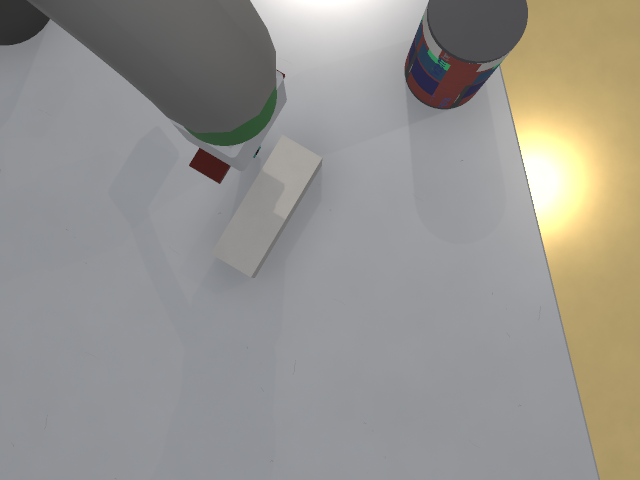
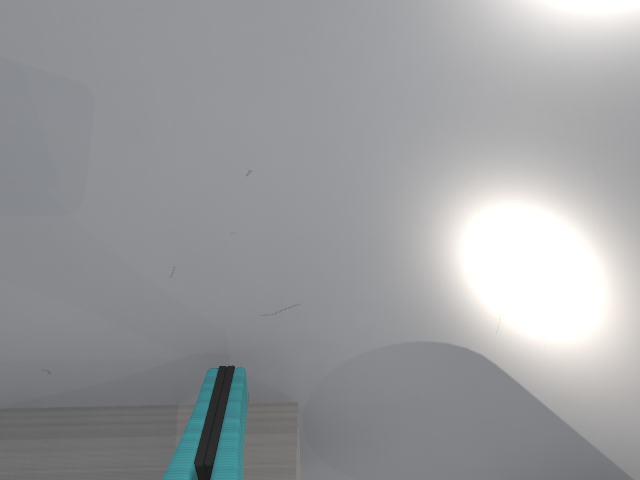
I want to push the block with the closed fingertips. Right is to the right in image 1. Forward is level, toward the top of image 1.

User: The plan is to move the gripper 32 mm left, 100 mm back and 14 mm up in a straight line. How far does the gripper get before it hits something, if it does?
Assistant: About 59 mm
